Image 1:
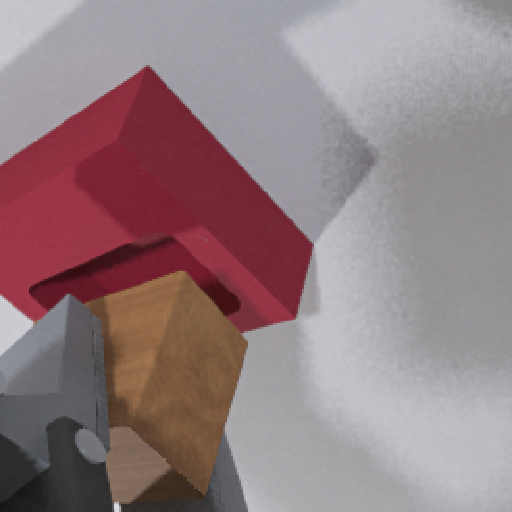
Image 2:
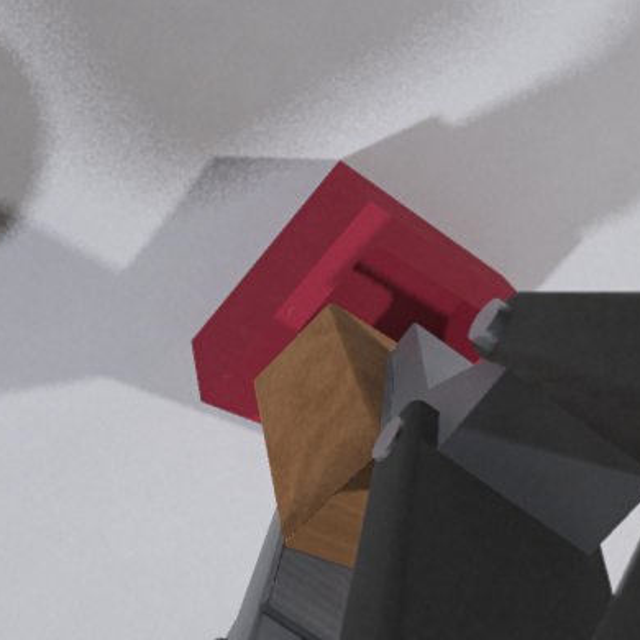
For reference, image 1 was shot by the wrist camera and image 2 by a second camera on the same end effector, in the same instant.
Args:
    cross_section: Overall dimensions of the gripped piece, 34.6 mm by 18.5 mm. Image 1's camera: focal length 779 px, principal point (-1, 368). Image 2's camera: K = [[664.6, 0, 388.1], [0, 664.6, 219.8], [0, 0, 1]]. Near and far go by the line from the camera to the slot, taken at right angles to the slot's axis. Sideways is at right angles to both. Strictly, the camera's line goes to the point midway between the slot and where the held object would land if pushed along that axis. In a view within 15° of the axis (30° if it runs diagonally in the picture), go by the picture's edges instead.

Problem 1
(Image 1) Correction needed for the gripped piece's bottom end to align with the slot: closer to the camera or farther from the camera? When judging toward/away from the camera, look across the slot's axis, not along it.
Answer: farther
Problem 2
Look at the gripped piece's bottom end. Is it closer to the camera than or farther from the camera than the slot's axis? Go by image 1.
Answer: closer
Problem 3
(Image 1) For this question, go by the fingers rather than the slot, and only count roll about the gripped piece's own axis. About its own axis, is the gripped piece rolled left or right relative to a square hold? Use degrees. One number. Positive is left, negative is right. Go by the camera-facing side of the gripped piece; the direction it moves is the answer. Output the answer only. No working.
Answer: -6
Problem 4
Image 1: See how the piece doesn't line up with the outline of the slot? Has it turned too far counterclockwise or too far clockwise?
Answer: clockwise
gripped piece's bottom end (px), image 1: (134, 331)
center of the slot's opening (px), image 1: (127, 298)
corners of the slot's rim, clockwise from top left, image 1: (21, 289), (164, 227), (249, 308), (99, 352)
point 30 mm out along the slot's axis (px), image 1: (80, 427)
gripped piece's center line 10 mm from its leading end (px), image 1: (116, 377)
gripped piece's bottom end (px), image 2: (367, 385)
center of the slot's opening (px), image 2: (406, 333)
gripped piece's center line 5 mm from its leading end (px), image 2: (375, 406)
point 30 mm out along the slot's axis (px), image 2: (474, 447)
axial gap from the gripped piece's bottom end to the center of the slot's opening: 16 mm
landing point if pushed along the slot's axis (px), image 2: (340, 328)
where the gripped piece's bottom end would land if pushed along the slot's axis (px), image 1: (158, 262)
